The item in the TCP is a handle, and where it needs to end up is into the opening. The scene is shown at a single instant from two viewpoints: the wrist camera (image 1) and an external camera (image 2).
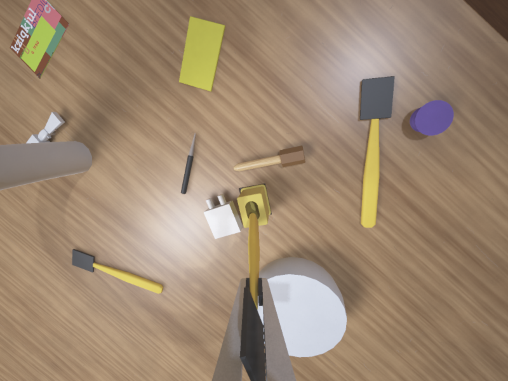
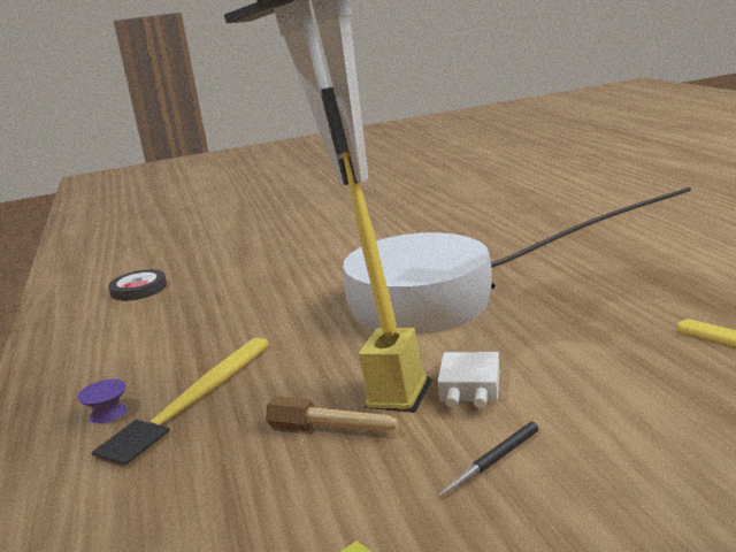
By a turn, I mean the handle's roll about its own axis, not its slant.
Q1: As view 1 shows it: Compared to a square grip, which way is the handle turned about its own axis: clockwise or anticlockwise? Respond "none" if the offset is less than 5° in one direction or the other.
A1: anticlockwise
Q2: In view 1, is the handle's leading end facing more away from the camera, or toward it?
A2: away
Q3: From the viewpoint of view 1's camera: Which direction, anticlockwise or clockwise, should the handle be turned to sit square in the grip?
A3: clockwise
